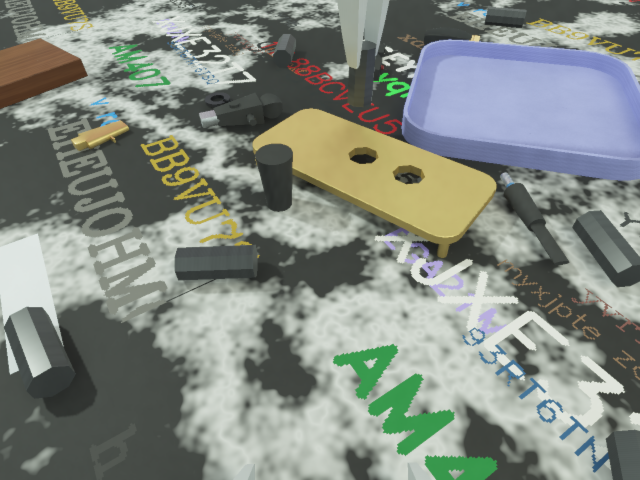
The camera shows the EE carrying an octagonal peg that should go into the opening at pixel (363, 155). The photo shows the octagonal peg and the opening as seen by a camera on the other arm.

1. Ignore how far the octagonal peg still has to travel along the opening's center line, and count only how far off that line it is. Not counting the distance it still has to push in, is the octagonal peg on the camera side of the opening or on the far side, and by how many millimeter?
On the far side, 47.1 mm.
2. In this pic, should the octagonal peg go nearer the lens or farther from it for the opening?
Nearer
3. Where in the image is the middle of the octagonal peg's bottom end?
[359, 101]
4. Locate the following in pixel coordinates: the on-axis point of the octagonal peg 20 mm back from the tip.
[361, 71]
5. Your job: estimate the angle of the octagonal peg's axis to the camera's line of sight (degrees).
64
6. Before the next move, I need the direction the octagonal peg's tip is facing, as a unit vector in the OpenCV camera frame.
[0.00, 0.75, 0.67]
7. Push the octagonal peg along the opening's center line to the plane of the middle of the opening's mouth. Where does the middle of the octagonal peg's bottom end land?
[359, 114]
